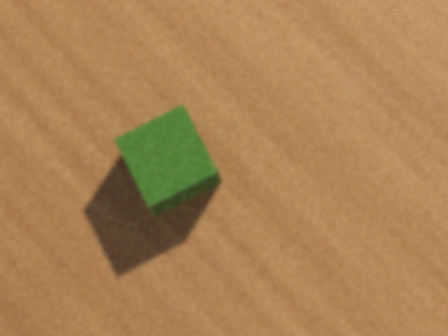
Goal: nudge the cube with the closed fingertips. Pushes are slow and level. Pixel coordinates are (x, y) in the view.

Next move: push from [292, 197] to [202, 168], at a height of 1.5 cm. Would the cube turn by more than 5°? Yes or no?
No
